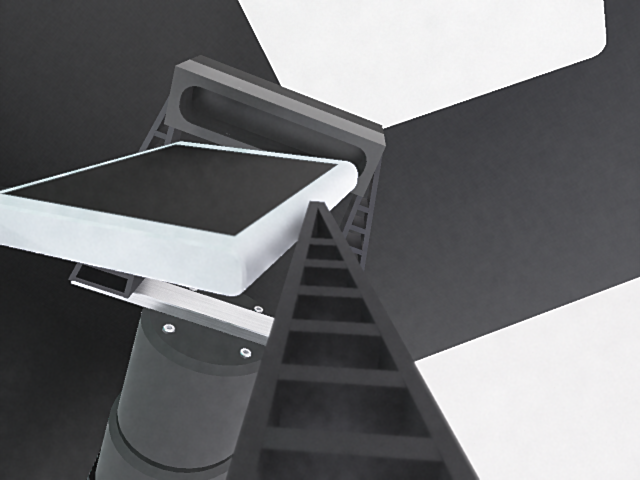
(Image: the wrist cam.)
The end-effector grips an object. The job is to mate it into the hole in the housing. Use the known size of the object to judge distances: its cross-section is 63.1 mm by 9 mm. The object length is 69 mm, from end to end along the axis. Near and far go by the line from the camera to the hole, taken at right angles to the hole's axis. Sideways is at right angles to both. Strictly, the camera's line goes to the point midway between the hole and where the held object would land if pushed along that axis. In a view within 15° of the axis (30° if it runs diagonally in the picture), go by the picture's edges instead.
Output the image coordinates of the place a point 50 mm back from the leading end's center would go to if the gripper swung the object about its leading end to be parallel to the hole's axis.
(217, 242)
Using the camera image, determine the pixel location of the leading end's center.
(260, 164)
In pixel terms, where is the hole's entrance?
(274, 135)
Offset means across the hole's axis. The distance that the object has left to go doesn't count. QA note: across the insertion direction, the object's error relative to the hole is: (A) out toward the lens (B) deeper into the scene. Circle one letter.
B
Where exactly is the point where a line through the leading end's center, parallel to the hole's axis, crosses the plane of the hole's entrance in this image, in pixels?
(270, 145)
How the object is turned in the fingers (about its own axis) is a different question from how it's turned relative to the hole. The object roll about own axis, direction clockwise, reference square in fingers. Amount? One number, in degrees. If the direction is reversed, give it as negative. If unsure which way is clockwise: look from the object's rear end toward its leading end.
0.9
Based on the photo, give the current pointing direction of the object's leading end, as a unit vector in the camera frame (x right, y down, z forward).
[0.33, -0.35, 0.88]
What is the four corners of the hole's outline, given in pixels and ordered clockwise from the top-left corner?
(184, 80), (371, 151), (357, 184), (176, 118)
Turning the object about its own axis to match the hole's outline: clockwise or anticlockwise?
clockwise
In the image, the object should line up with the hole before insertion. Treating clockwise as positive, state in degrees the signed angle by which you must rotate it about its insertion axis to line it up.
+18.9°
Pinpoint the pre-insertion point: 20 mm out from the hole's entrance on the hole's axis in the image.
(264, 153)
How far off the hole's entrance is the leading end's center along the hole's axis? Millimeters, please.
20 mm
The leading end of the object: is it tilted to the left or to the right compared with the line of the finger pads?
right
